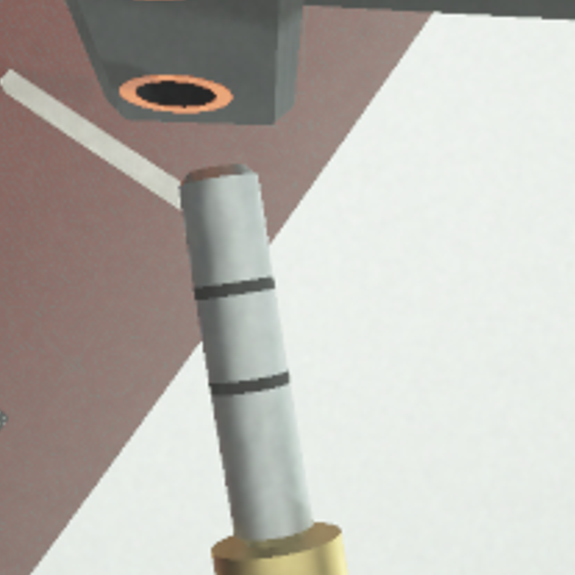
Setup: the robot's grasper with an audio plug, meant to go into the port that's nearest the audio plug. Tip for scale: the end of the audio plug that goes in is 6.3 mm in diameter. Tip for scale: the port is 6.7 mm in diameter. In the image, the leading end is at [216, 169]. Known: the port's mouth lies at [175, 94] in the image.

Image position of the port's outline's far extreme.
[175, 106]

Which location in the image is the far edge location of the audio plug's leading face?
[214, 171]

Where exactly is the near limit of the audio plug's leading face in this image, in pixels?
[217, 165]

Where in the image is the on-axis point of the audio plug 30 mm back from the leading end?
[275, 540]

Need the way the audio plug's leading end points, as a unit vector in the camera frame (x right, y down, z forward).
[-0.16, -0.97, 0.17]

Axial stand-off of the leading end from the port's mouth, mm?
6.2 mm

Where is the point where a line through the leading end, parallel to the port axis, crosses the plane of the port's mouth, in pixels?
[219, 94]

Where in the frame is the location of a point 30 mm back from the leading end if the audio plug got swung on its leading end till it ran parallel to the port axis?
[200, 555]

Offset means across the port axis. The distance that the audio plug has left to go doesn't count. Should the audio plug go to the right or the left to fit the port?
It should go to the left.

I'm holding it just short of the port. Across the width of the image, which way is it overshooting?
To the right.

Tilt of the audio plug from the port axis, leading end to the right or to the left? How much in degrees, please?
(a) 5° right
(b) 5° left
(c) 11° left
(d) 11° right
c

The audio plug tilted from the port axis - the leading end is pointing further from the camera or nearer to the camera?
Nearer

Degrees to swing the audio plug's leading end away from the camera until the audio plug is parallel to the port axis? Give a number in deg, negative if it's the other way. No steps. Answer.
9

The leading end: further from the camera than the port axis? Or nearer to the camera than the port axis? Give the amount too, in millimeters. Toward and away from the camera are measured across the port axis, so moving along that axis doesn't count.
Nearer, 0.7 mm

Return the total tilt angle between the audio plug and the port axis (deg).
15°
